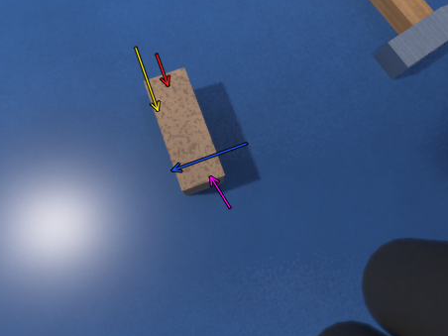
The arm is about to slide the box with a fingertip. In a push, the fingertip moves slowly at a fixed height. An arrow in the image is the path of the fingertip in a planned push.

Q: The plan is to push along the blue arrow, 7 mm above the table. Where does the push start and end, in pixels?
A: From (246, 143) to (172, 170)

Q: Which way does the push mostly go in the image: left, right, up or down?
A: left

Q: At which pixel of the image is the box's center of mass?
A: (185, 135)

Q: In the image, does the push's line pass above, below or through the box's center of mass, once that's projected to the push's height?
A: Below it

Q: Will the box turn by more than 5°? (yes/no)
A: yes
